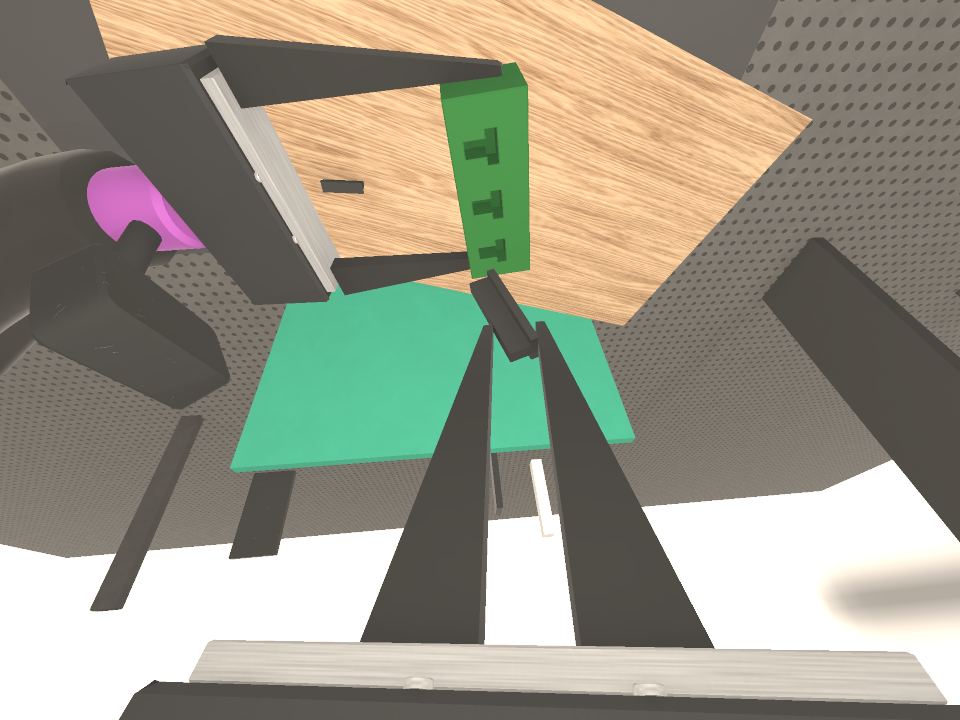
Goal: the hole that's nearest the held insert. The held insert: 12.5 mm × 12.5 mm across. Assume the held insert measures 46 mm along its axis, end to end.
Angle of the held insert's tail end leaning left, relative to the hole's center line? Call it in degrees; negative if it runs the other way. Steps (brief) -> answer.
Tip at [482, 283]
30 mm back along its center line: [508, 326]
If it were straight, that would be at [489, 330]
The difference has a component of 19.6 px right
At about 2.39 px/mm, that's 19.6 / 2.39 = 8.2 mm
Its tail end leans asin(8.2 / 30) = 16° that way, so its tip points left
So: -16
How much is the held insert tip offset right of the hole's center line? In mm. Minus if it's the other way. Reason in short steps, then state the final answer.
Tip at [482, 283], hole at [492, 252]
Gap along the axis ≈ 27.3 mm
Pushed straight in, it lands at [477, 248]
Its miss has a component of 14.2 px left
Scale that way ≈ 1.94 px/mm
Offset = 14.2 / 1.94 = 7.3 mm
So: -7.3
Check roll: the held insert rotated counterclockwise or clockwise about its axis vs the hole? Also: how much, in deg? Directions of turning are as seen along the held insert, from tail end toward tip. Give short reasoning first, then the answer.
Across its tip, its midline runs from [470, 287] to [494, 279]
Matched to the hole, that would run from [470, 287] to [494, 279]
So it's rolled about 0°
So: 0°
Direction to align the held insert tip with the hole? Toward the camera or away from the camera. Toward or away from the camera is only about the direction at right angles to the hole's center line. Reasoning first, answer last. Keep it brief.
Tip at [482, 283], hole at [492, 252]
Gap along the axis ≈ 27.3 mm
Pushed straight in, it lands at [477, 248]
Its miss has a component of 6.6 px toward the camera
Scale that way ≈ 1.64 px/mm
Offset = 6.6 / 1.64 = 4.0 mm
So: away
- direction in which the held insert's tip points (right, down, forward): [-0.37, -0.73, 0.58]
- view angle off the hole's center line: 36°
